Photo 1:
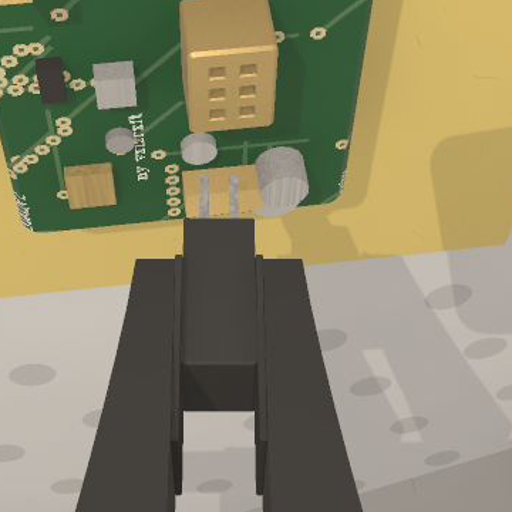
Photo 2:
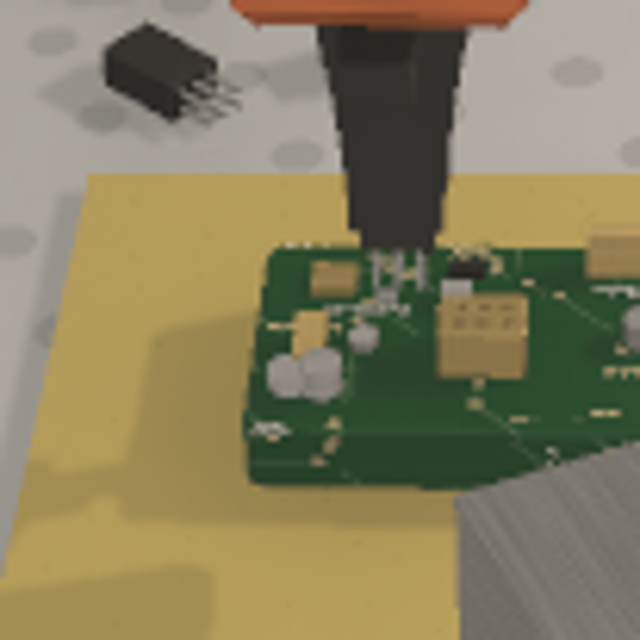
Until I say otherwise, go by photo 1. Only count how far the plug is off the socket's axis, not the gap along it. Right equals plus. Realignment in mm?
4 mm
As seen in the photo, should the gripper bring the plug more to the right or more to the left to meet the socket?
It should bring it more to the right.
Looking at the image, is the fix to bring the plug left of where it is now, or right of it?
The fix is to bring it right.
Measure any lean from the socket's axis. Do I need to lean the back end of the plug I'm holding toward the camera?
No.
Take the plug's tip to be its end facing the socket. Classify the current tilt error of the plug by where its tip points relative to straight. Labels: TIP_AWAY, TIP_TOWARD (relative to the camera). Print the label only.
TIP_AWAY
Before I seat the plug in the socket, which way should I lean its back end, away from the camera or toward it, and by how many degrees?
Away from the camera, by 2 degrees.
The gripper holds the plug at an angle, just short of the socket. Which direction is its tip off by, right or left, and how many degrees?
Right, 7 degrees
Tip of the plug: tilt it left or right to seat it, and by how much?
Left by 7°
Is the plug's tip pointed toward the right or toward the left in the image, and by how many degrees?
Toward the right, 7°
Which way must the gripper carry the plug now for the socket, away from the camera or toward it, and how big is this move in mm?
Toward the camera, 13 mm.
